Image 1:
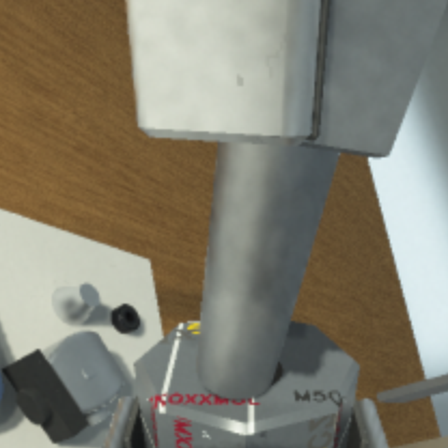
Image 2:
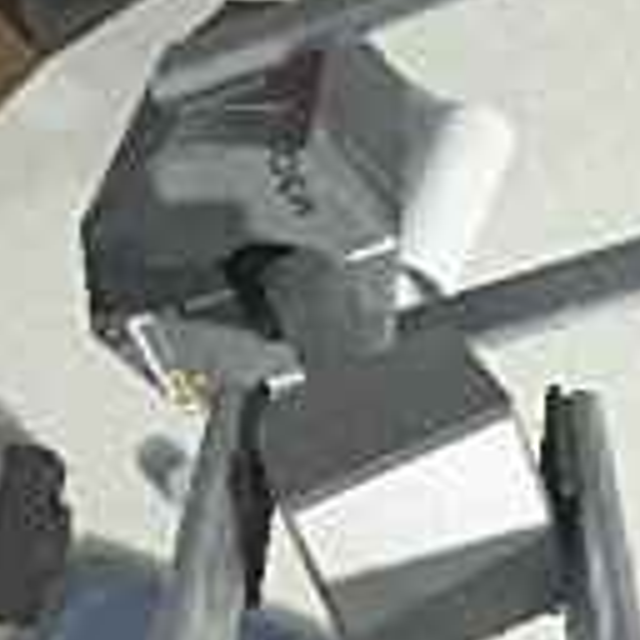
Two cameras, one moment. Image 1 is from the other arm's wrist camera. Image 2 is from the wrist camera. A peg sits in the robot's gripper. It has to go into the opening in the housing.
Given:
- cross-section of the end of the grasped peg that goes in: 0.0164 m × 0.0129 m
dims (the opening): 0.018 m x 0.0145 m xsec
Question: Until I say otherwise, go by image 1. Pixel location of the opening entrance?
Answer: (241, 369)
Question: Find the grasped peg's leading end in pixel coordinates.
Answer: (235, 367)
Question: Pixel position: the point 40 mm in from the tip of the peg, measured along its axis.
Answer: (269, 191)
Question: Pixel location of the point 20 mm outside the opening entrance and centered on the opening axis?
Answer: (242, 282)
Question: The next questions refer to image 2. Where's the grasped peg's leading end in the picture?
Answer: (305, 303)
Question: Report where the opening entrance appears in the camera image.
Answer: (271, 293)
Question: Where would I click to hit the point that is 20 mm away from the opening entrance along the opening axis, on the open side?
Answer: (256, 369)
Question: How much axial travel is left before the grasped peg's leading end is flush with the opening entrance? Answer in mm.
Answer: 3.6 mm
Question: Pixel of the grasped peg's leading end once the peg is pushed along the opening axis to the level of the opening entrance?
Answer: (307, 290)
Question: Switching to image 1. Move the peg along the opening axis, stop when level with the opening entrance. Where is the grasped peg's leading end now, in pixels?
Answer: (235, 382)
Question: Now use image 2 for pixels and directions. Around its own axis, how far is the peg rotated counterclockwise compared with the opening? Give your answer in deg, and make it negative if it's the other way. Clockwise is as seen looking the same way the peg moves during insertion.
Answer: -1
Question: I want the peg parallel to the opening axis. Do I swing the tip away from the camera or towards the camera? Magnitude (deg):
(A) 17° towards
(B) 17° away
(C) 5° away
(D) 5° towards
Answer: A
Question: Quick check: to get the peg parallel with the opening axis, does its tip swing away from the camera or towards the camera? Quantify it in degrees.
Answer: Towards, 17°
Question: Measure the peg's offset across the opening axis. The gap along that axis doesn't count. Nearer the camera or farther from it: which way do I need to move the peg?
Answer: Farther from it.
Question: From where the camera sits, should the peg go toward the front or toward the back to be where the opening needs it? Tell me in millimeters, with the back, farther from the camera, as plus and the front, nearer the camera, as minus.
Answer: +1.6 mm
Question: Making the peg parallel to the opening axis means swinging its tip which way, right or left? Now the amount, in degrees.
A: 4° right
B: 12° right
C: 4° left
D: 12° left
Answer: B
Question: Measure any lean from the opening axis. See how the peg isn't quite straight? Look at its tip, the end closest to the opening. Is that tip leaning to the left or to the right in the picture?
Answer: Left
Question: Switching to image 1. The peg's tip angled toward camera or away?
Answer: away
